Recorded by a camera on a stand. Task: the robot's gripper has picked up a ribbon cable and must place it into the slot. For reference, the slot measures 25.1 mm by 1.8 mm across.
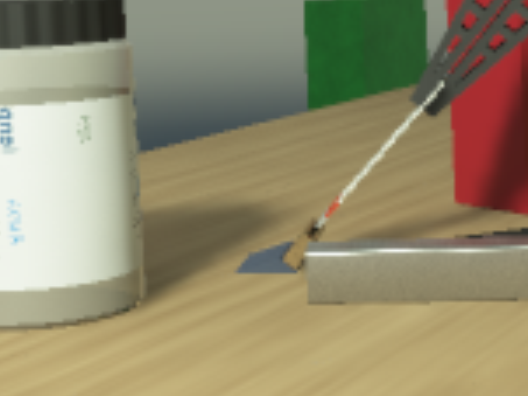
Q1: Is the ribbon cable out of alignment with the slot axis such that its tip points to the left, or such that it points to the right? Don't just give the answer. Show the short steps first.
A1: Tip at [320, 221]
50 mm back along its center line: [424, 103]
If it were straight, that would be at [418, 98]
The difference has a component of 7.3 px to the right
At about 3.23 px/mm, that's 7.3 / 3.23 = 2.3 mm
Its tail end leans asin(2.3 / 50) = 3° that way, so its tip points to the left
Answer: Left
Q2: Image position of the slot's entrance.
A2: [314, 230]
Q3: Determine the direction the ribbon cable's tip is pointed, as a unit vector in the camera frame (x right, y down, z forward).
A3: [-0.64, 0.76, 0.14]
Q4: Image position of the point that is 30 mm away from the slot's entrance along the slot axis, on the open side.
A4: [374, 156]
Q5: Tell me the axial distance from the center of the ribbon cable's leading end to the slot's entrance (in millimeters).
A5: 1.7 mm
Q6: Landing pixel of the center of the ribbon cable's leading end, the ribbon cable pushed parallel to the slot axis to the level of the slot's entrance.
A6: [317, 225]
